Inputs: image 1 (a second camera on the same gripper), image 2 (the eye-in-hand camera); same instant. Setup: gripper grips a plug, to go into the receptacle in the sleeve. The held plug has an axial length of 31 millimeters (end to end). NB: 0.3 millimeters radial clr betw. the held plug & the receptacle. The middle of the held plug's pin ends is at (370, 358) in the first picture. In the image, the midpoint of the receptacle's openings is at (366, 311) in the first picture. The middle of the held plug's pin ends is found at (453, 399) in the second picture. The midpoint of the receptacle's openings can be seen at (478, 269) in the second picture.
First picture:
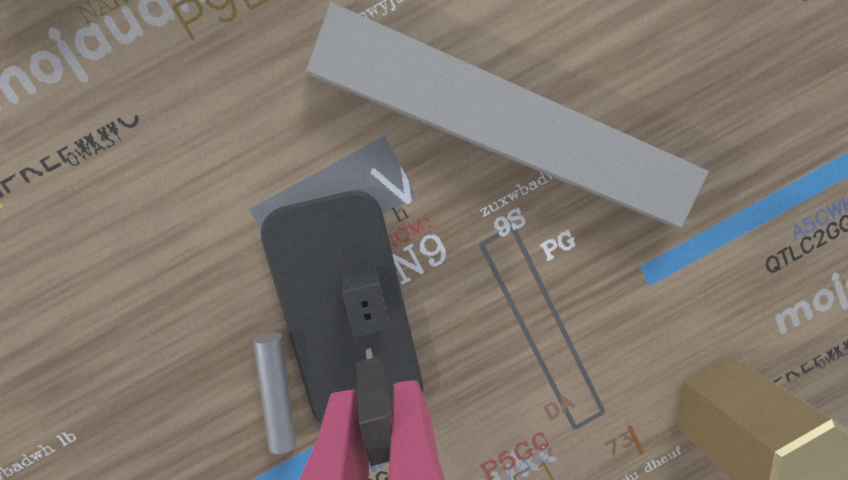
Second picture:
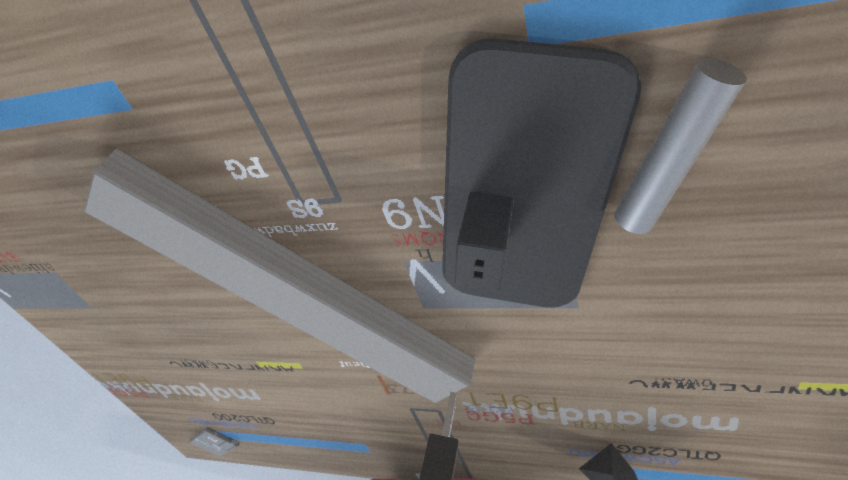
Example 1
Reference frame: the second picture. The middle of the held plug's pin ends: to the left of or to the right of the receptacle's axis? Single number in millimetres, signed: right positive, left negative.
0.0

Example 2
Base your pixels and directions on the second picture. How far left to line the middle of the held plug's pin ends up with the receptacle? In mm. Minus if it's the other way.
0.0
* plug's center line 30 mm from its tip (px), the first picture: (378, 440)
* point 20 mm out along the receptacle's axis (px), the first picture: (369, 341)
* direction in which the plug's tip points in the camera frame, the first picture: [-0.13, -0.21, 0.97]
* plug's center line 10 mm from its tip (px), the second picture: (441, 456)
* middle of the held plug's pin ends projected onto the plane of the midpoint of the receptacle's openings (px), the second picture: (478, 269)
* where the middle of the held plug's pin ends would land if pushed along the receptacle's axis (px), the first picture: (366, 311)

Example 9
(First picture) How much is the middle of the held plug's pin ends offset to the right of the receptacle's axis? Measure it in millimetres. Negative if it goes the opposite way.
0.0
